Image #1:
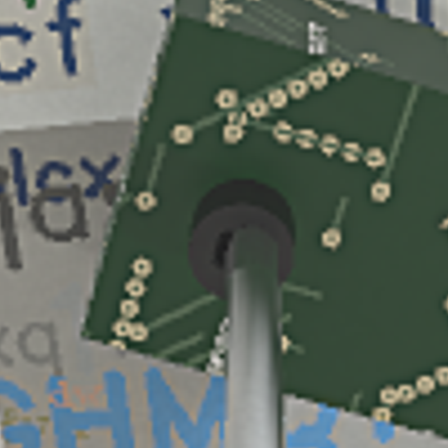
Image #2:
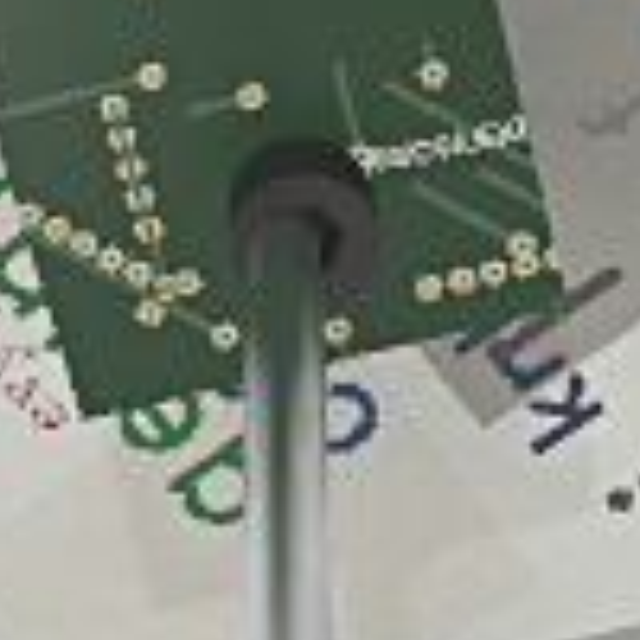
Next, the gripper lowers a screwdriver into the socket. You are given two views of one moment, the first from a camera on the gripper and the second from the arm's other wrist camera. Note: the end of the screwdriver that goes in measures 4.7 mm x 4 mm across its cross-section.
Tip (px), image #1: (251,246)
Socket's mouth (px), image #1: (241,254)
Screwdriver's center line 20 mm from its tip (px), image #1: (253,335)
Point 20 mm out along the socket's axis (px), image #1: (234,345)
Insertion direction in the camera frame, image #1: [0.03, -0.37, 0.93]
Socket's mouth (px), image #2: (304,244)
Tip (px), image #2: (283,243)
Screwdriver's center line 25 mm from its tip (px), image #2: (285,410)
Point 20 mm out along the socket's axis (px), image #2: (315,381)
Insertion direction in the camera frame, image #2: [-0.02, -0.38, 0.92]
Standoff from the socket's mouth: 1 mm
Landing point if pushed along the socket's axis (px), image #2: (283,240)
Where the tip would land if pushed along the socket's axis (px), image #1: (252,243)

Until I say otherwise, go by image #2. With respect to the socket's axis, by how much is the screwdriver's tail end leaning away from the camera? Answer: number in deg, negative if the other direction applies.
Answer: -1

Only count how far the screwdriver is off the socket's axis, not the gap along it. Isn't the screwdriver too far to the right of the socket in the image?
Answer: No

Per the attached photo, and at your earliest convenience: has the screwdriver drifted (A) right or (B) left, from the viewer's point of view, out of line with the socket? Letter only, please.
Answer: B

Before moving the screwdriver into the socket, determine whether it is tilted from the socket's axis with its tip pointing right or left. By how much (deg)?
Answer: Right, 1 degree

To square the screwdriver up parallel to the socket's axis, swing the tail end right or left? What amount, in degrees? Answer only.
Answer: Right, 1 degree
